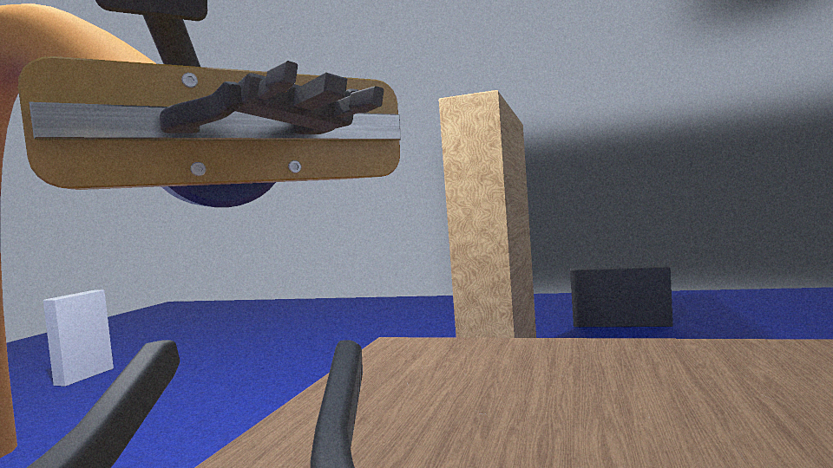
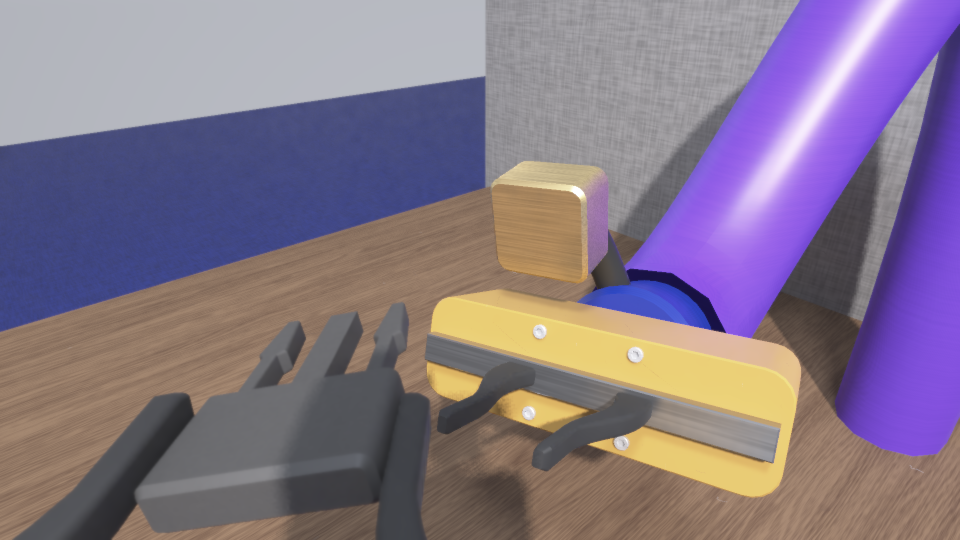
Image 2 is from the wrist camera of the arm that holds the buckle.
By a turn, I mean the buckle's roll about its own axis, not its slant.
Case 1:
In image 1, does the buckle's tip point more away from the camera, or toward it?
toward
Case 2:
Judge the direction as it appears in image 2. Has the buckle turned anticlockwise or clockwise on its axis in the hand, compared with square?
anticlockwise
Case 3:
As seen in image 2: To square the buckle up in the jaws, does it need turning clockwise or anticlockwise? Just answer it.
clockwise
